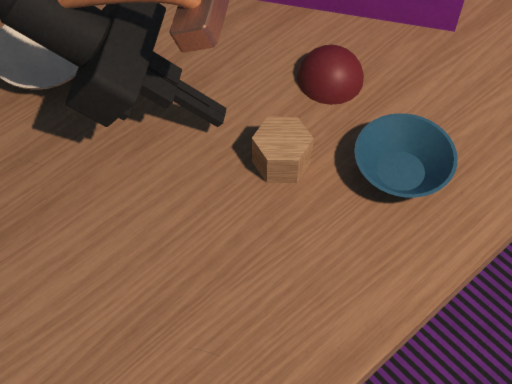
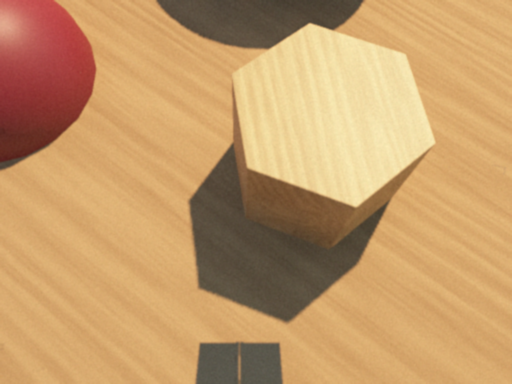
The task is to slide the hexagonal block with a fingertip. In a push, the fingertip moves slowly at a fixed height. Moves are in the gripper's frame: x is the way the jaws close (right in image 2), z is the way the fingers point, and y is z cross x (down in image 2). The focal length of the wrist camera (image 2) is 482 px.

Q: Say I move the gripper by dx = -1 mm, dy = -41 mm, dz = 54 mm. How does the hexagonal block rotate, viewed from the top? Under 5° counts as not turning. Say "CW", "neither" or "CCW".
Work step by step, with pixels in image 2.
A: The push goes from (239, 354) to (240, 114).
In image 2, it goes mostly up.
The center of mass is at (319, 142). Projected to the push's height, it's at (323, 132).
The push's line passes left of the center of mass.
Pushing up, left of the center of mass, turns it clockwise.
Answer: CW

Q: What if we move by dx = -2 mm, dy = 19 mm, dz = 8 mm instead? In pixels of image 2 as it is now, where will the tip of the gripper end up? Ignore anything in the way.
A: (230, 380)

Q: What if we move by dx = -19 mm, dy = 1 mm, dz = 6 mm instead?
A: (166, 338)
